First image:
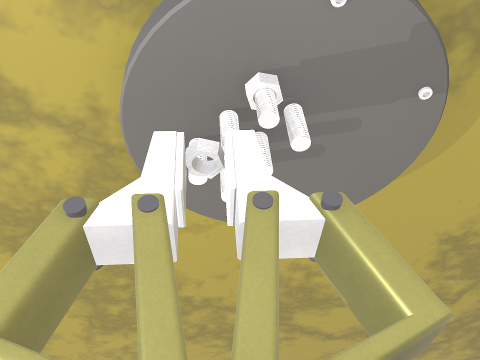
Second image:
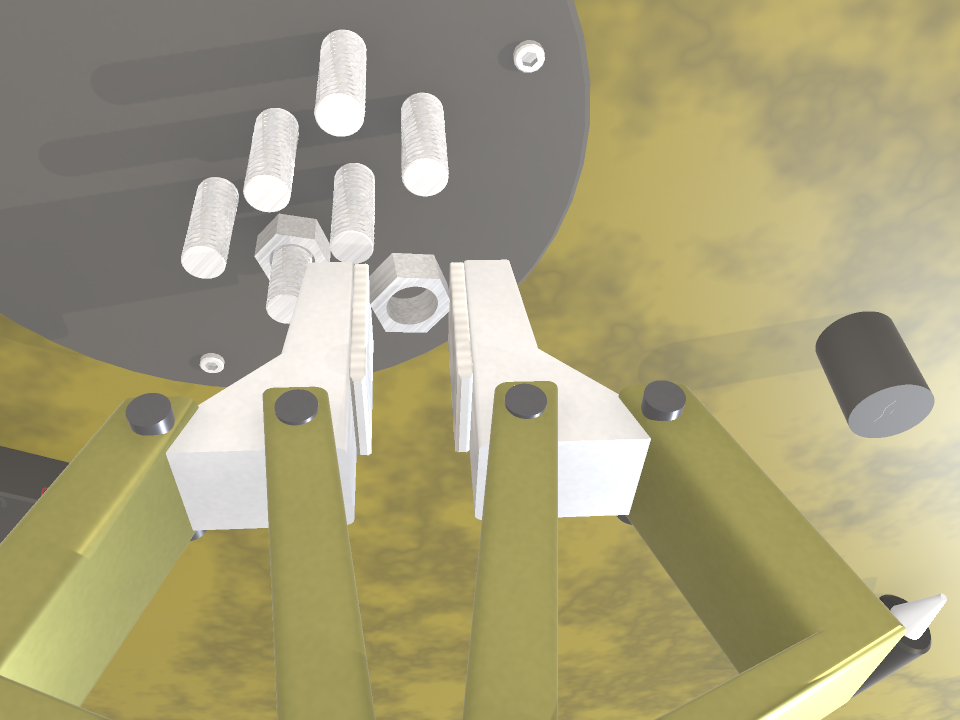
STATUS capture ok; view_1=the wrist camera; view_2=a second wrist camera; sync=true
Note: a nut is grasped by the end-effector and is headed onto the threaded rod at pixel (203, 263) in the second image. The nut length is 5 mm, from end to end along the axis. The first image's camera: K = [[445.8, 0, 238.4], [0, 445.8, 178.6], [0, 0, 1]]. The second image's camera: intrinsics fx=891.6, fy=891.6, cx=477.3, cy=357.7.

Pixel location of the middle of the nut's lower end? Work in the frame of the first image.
[206, 151]
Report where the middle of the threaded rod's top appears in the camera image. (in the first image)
[301, 144]
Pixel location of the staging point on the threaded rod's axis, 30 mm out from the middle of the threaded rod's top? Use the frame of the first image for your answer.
[321, 229]
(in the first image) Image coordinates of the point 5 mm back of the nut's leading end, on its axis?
[204, 164]
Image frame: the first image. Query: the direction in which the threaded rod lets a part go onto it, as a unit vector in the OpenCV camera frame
[-0.07, -0.73, 0.68]
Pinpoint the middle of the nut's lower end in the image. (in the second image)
[406, 280]
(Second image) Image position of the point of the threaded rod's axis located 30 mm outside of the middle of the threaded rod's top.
[164, 441]
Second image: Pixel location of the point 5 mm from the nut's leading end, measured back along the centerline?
[412, 305]
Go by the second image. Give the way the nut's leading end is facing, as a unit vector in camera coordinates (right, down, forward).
[-0.20, -0.72, 0.66]
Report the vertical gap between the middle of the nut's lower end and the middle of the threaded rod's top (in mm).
3.1 mm
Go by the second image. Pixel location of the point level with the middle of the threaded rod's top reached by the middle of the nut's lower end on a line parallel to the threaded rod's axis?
[406, 264]
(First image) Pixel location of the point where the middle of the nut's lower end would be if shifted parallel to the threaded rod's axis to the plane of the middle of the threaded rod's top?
[206, 144]
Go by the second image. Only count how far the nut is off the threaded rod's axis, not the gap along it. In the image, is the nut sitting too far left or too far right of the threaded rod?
Right
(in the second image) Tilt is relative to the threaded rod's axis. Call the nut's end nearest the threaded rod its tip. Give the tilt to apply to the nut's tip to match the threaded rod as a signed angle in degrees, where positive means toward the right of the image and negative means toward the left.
+7°
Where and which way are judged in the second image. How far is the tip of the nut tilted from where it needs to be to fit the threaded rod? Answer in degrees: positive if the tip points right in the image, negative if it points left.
-7°
